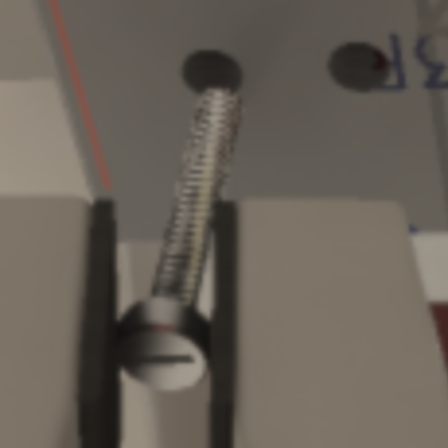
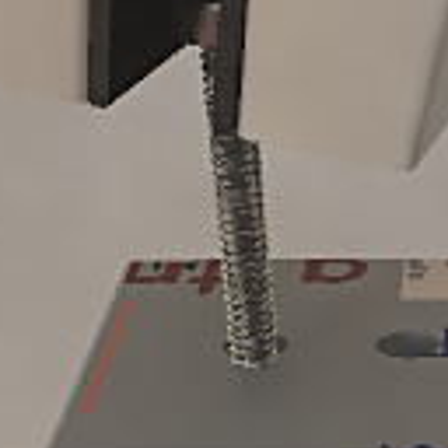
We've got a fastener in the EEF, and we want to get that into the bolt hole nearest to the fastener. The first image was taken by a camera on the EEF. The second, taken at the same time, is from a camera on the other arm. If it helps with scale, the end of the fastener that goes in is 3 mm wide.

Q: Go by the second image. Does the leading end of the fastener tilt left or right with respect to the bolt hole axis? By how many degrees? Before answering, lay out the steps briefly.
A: Leading end at (254, 358)
10 mm back along its center line: (240, 204)
If it were straight, that would be at (240, 202)
The difference has a component of 0.6 px left
At about 17.16 px/mm, that's 0.6 / 17.16 = 0.0 mm
Its rear end leans asin(0.0 / 10) = 0° that way
So: 0 degrees
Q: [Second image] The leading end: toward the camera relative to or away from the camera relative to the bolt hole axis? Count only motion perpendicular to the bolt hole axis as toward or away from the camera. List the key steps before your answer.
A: The second image: leading end at (254, 358), bolt hole at (256, 345)
The first image: leading end at (220, 104), bolt hole at (212, 74)
Let g be the gap along the axis, d the offset away from the second image's camera, and s the offset to the right in the second image
s ≈ -0.2 mm
In the second image it looks -0.8 mm out along the axis: 0.91 g + 0.42 d = -0.8
In the first image it looks 1.7 mm out along the axis: 0.64 g - 0.66 d - 0.39 s = 1.7
Solving: g = 0.2 mm, d = -2.3 mm
So: Toward
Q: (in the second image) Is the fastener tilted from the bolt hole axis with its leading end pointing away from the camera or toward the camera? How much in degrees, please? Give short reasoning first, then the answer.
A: Leading end at (254, 358)
10 mm back along its center line: (240, 204)
If it were straight, that would be at (240, 202)
The difference has a component of 1.8 px toward the camera
At about 6.14 px/mm, that's 1.8 / 6.14 = 0.3 mm
Its rear end leans asin(0.3 / 10) = 2° that way, so its leading end points away from the camera
So: Away, 2 degrees
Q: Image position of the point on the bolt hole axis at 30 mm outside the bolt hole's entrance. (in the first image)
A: (122, 418)
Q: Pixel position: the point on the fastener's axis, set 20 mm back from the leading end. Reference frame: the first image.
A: (168, 328)
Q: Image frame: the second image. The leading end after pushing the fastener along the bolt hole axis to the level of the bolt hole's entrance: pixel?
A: (254, 361)
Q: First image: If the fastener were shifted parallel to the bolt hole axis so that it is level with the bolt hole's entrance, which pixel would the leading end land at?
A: (221, 102)
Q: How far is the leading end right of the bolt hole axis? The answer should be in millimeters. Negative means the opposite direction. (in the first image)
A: +1.0
